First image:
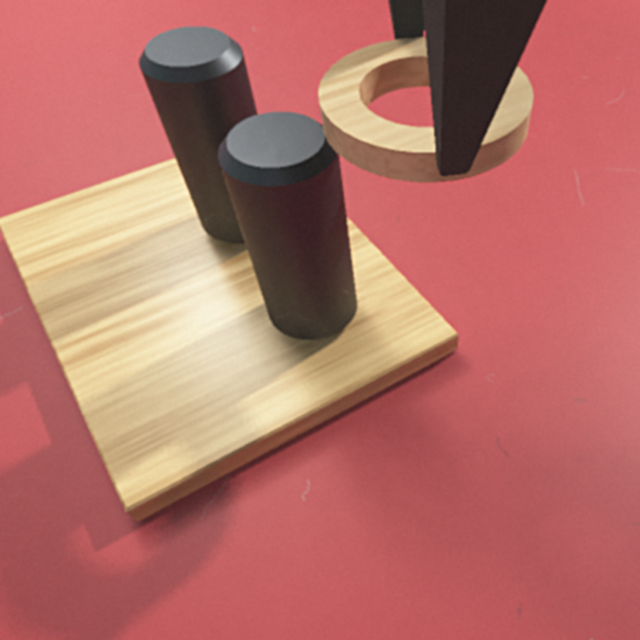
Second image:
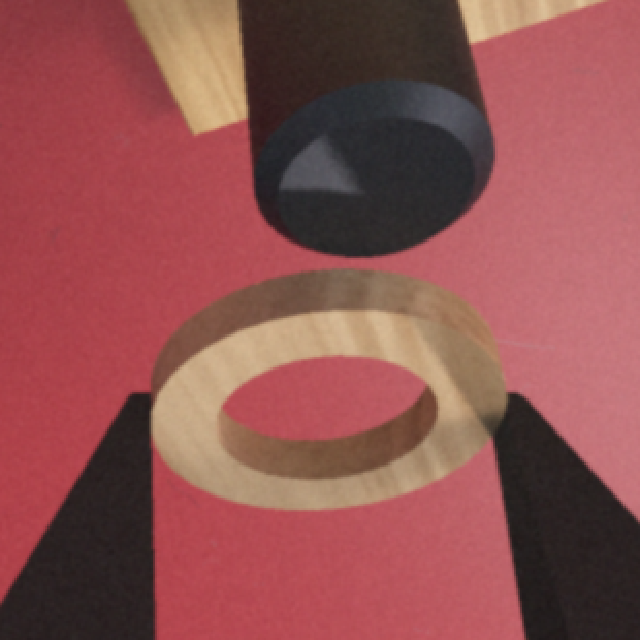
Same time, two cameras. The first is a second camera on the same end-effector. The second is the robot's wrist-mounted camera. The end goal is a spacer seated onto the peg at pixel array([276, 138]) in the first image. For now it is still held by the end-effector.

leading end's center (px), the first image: x=425, y=120
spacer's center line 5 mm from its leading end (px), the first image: x=426, y=90
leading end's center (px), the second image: x=320, y=381
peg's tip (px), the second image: x=375, y=192
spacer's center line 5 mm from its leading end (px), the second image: x=325, y=421
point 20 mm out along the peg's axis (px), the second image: x=406, y=382
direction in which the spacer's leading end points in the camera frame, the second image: [0.00, -0.83, 0.56]
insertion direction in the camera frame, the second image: [0.00, -0.83, 0.56]
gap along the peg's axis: 1.1 mm
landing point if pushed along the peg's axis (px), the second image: x=319, y=372
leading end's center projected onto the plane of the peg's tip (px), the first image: x=425, y=127
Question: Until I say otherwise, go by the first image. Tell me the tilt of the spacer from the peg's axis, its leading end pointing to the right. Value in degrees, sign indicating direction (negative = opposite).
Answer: 0
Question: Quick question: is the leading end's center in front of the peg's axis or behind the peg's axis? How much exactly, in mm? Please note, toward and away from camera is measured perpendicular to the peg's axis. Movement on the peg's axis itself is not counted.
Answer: behind, 0.6 mm
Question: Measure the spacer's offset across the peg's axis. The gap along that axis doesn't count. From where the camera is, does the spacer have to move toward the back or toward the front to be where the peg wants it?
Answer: front
